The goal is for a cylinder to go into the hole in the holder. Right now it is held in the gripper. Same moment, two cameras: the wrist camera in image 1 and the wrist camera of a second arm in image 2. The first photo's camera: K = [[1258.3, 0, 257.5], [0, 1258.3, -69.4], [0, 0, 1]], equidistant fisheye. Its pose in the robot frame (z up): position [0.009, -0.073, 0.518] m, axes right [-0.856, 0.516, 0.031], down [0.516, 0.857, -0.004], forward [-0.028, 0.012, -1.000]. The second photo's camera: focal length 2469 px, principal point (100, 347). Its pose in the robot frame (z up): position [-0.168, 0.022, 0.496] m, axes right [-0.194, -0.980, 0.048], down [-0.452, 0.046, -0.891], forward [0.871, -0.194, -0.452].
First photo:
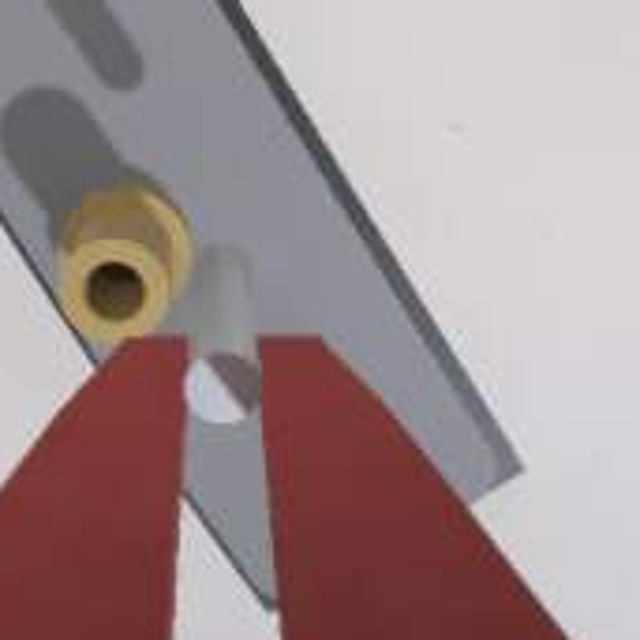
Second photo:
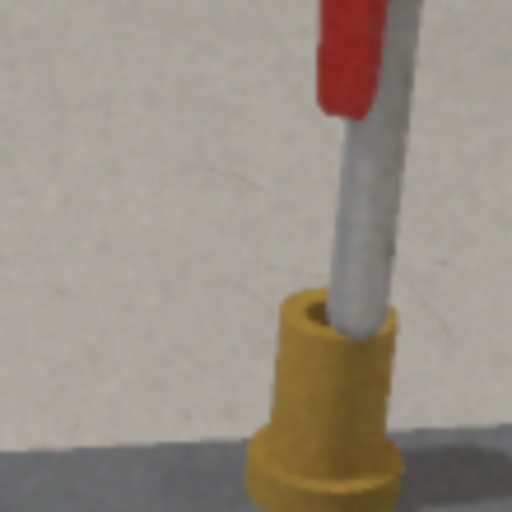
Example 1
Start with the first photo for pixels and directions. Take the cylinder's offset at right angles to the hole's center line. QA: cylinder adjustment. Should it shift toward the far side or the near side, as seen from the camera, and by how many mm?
Far side, 5.8 mm
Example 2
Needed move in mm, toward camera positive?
-5.8 mm
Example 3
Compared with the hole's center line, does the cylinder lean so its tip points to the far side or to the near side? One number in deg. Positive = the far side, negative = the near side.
0
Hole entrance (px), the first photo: (113, 291)
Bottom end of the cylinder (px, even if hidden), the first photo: (221, 262)
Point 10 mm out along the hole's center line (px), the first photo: (105, 320)
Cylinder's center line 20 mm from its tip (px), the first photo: (222, 322)
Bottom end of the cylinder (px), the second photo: (354, 336)
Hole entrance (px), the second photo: (339, 312)
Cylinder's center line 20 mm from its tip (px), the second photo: (376, 133)
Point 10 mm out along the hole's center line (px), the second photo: (348, 217)
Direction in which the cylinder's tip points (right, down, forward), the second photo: [-0.05, 0.89, 0.45]
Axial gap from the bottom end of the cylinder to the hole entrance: 3.4 mm
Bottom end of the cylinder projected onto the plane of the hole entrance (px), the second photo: (351, 369)
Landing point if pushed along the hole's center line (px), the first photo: (221, 254)
